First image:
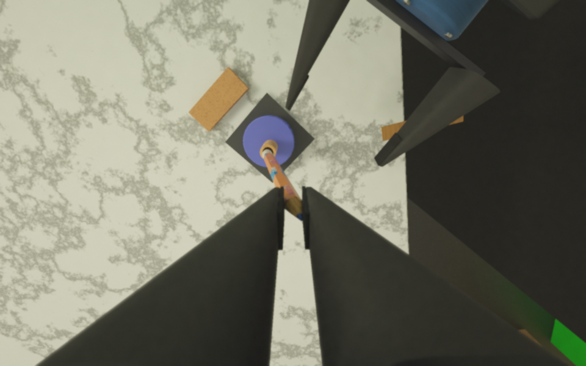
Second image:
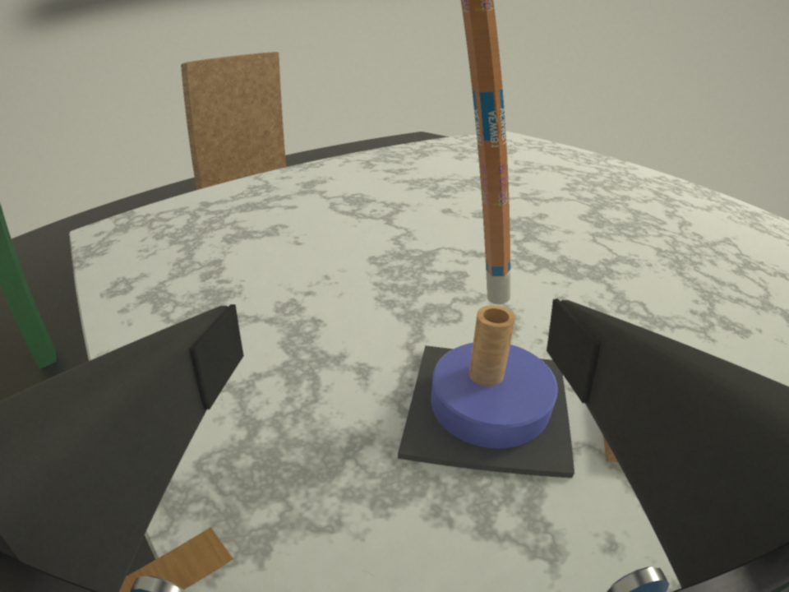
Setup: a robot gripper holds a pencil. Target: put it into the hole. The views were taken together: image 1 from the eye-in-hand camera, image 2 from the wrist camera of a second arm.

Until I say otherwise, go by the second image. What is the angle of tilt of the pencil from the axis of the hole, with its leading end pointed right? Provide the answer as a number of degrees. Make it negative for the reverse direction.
7
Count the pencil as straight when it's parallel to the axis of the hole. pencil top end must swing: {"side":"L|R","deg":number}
{"side":"R","deg":7}
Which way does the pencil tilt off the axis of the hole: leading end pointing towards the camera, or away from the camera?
away
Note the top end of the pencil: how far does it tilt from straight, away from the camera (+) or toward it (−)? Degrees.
-9°
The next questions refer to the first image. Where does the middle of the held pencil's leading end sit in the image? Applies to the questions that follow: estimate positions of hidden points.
(267, 154)
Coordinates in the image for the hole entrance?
(267, 152)
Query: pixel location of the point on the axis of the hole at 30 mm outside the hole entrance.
(264, 159)
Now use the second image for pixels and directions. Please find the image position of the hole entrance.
(496, 315)
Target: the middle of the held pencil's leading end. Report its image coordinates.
(498, 298)
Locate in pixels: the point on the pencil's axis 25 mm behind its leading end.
(497, 247)
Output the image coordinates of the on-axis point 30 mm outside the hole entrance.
(505, 251)
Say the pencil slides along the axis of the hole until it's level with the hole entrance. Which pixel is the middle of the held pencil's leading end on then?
(496, 315)
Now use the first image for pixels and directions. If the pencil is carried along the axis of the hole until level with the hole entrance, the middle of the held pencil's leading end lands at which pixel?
(267, 152)
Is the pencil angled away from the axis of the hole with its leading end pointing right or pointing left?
left
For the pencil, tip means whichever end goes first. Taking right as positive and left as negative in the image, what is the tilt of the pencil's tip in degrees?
-11°
